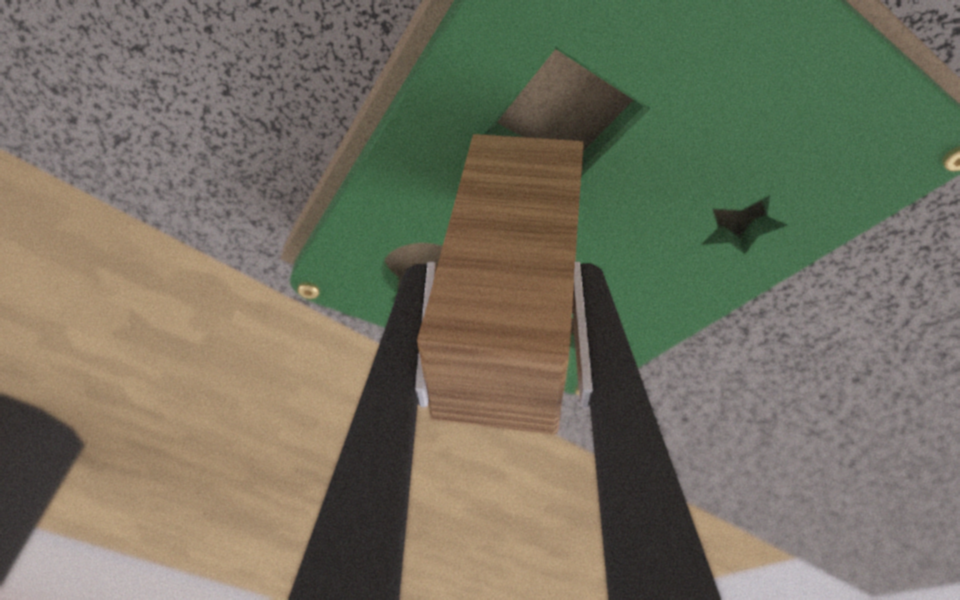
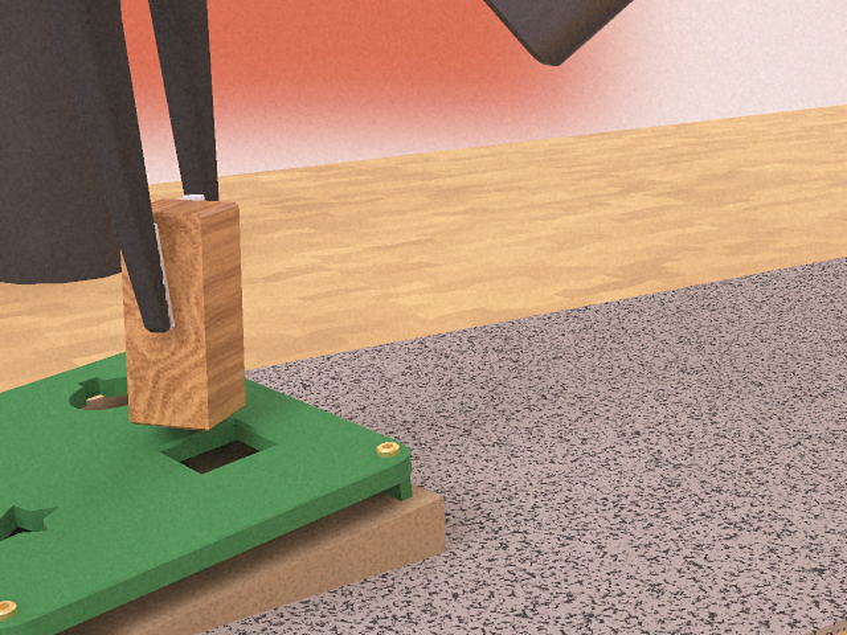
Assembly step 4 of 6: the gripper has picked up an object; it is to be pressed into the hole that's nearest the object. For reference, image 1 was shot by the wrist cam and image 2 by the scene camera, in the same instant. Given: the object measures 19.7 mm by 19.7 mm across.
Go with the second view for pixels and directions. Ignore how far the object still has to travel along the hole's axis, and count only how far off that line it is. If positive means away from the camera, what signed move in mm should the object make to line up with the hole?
-10.9 mm
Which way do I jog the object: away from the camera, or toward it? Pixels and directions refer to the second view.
toward
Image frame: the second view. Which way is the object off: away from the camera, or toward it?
away
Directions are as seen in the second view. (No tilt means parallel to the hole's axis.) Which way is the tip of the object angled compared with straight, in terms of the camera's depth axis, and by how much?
Toward the camera, 4°
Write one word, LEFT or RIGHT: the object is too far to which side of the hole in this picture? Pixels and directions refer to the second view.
LEFT
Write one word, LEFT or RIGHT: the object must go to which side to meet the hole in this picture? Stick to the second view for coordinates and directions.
RIGHT
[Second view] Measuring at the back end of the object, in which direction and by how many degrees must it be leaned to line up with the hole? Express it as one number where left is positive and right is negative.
+7°
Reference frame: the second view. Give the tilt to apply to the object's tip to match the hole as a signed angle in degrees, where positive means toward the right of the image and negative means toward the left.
+7°
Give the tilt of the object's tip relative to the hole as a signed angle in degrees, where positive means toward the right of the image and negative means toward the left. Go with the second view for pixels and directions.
-7°
